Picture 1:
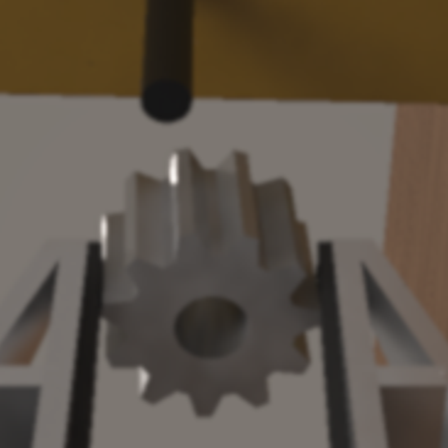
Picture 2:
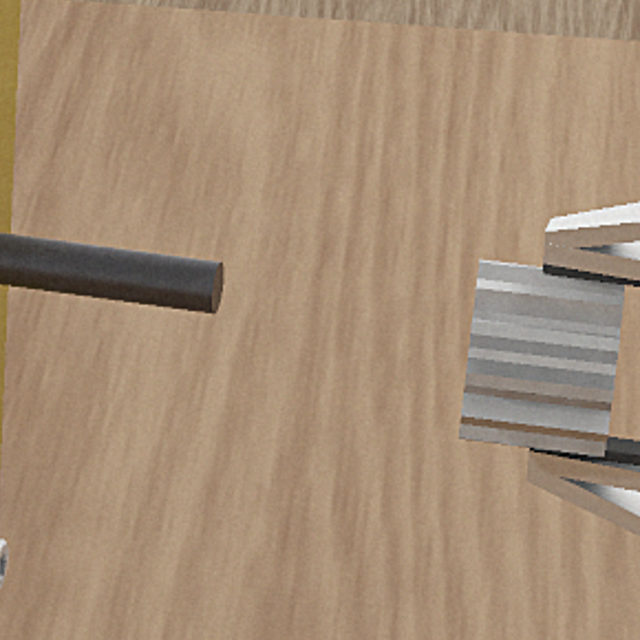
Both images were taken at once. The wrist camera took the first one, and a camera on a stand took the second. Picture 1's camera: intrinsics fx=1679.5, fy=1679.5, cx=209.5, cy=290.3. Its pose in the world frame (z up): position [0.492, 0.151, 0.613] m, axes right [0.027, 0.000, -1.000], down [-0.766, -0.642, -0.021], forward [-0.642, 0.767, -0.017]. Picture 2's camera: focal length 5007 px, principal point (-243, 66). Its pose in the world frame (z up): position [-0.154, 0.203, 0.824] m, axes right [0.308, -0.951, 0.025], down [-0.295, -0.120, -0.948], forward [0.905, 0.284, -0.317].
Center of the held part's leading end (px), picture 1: (204, 237)
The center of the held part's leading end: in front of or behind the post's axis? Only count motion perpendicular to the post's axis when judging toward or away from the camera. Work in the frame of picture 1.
In front
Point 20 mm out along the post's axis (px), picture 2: (387, 311)
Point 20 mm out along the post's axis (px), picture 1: (162, 204)
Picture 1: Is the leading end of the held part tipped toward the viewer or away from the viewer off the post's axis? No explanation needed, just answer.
Away
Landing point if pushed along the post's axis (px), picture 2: (221, 314)
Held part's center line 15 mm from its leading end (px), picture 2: (599, 365)
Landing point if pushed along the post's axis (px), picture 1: (205, 80)
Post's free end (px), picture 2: (217, 288)
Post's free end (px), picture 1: (166, 101)
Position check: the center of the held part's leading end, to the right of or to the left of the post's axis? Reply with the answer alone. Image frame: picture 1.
Right
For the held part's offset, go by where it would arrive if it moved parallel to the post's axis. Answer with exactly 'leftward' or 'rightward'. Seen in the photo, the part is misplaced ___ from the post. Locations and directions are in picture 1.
rightward
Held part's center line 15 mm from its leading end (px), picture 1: (210, 318)
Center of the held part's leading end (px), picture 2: (469, 348)
